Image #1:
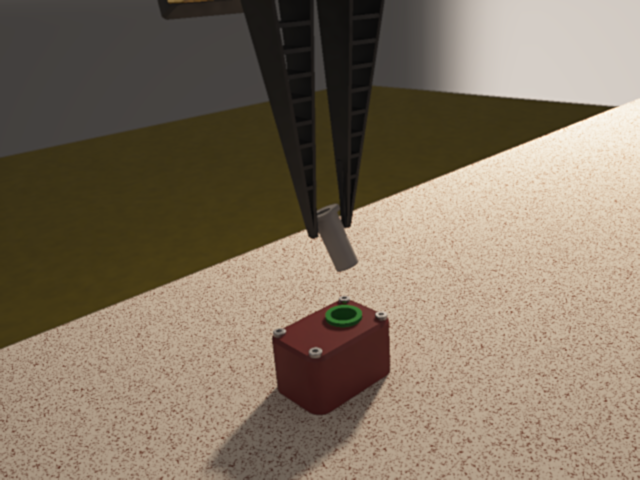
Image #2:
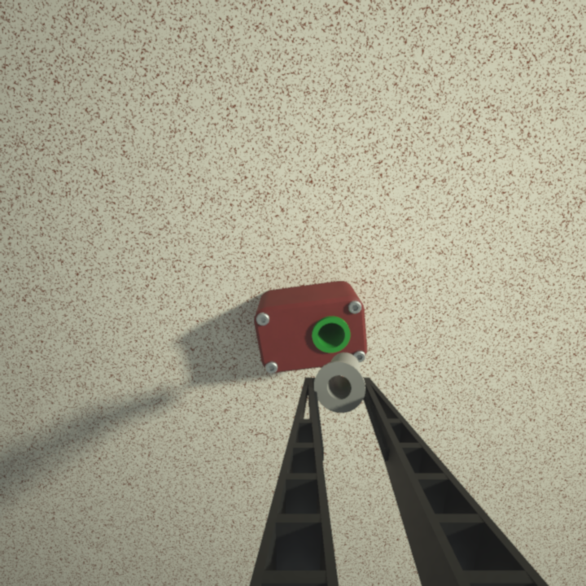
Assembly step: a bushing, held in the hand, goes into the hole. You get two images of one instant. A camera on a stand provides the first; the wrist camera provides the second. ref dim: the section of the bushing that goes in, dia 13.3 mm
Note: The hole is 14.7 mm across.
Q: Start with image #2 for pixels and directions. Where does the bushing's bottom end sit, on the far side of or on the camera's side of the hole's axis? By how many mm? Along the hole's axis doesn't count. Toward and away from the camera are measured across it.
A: 3 mm to the far side
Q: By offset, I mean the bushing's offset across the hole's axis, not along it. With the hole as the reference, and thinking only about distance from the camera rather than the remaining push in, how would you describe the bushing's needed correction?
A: Closer to the camera
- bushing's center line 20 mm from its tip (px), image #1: (332, 232)
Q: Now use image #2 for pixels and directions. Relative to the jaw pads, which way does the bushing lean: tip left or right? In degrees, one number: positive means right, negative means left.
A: 12.6
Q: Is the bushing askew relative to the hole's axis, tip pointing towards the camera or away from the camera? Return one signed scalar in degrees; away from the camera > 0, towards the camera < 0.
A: 20.2
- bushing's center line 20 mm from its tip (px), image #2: (341, 378)
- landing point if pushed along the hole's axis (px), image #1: (350, 313)
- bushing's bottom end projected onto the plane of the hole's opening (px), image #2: (336, 339)
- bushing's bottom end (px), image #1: (347, 265)
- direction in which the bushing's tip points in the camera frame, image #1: [0.41, 0.88, 0.24]
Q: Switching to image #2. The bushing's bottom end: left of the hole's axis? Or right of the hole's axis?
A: right
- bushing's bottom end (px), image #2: (344, 367)
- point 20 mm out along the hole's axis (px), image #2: (336, 353)
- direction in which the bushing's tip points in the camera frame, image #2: [0.22, 0.01, 0.98]
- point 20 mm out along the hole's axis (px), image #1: (341, 281)
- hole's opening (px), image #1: (343, 313)
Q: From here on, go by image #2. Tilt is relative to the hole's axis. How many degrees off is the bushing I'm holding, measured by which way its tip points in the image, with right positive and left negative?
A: 7.2°
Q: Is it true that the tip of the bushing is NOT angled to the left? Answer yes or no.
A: yes
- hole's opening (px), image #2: (331, 335)
